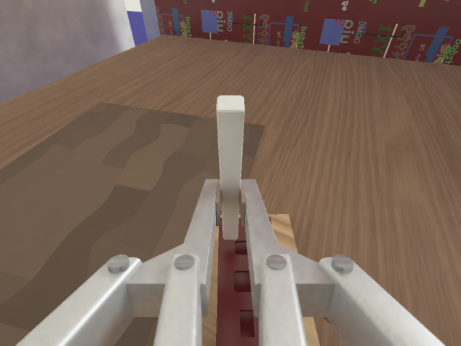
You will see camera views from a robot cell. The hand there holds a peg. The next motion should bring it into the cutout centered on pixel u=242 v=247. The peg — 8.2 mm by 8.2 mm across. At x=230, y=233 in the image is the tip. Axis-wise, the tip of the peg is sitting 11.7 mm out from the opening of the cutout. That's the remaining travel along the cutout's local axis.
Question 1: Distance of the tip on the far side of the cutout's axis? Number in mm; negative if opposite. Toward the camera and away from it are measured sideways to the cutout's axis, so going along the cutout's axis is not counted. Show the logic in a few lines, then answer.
Tip at x=230, y=233, cutout at x=242, y=247
Gap along the axis ≈ 11.7 mm
Pushed straight in, it lands at x=230, y=244
Its miss has a component of 2.2 px away from the camera
Scale that way ≈ 1.5 px/mm
Offset = 2.2 / 1.5 = 1.5 mm
Answer: 1.5
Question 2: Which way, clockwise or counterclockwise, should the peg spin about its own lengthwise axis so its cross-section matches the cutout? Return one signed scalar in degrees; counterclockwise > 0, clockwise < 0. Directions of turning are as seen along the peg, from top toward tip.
1
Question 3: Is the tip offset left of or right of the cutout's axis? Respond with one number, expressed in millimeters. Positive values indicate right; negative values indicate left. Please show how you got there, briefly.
Tip at x=230, y=233, cutout at x=242, y=247
Gap along the axis ≈ 11.7 mm
Pushed straight in, it lands at x=230, y=244
Its miss has a component of 12.2 px left
Scale that way ≈ 1.69 px/mm
Offset = 12.2 / 1.69 = 7.2 mm
Answer: -7.2
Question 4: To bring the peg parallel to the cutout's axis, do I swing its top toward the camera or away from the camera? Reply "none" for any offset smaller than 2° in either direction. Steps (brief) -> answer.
Tip at x=230, y=233
50 mm back along its center line: x=230, y=178
If it were straight, that would be at x=230, y=165
The difference has a component of 11.8 px toward the camera
At about 1.6 px/mm, that's 11.8 / 1.6 = 7.4 mm
Its top leans asin(7.4 / 50) = 9° that way, so its tip points away from the camera
Answer: Away
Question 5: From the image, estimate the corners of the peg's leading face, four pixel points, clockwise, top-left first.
x=224, y=227, x=236, y=227, x=237, y=239, x=223, y=239
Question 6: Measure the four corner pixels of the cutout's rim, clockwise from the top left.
x=234, y=240, x=249, y=240, x=250, y=254, x=235, y=254
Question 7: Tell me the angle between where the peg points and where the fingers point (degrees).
61°
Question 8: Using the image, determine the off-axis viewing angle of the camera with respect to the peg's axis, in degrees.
26°
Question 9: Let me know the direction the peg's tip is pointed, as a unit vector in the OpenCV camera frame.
[0.00, 0.64, 0.77]
